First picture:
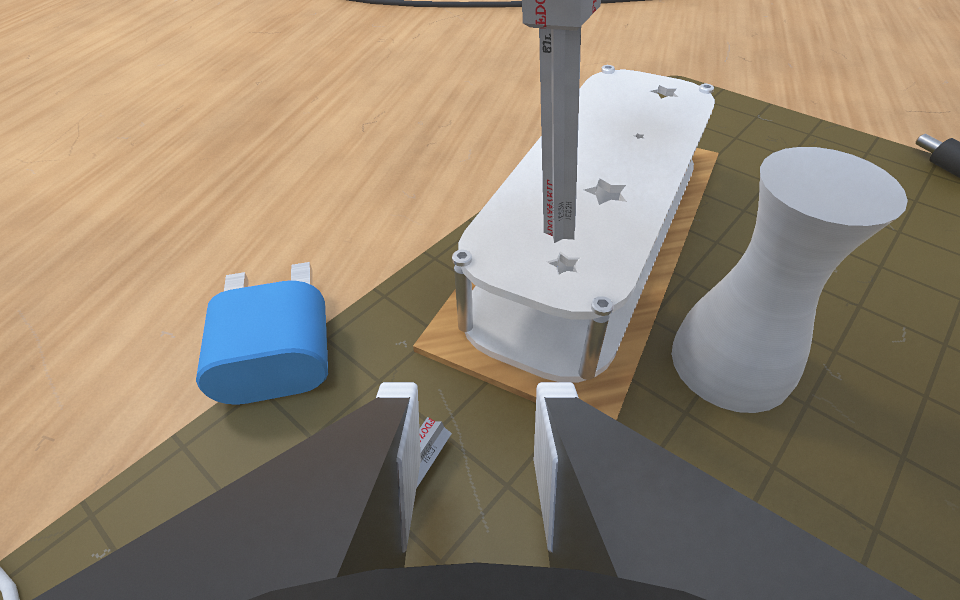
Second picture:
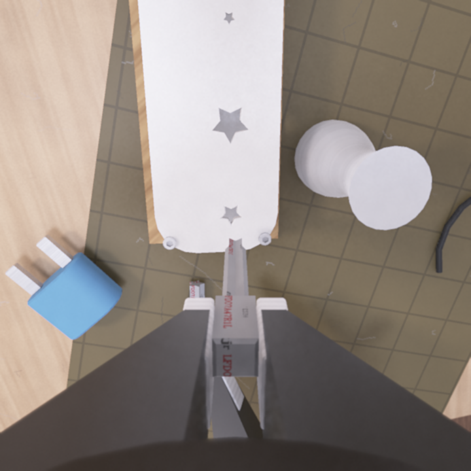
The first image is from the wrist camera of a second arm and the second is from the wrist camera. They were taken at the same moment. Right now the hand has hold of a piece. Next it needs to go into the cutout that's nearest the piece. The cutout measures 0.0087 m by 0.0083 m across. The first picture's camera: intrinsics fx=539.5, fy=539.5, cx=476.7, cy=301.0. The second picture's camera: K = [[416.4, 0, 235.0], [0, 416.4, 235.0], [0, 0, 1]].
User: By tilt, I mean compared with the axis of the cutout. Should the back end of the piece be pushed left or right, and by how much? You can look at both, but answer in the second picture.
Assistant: Right, 5.5°

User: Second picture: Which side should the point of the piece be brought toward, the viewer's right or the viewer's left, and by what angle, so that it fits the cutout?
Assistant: The viewer's left, 5.5°

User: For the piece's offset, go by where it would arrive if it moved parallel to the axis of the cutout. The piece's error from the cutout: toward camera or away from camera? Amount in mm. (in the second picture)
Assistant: Away from camera, 7.6 mm.
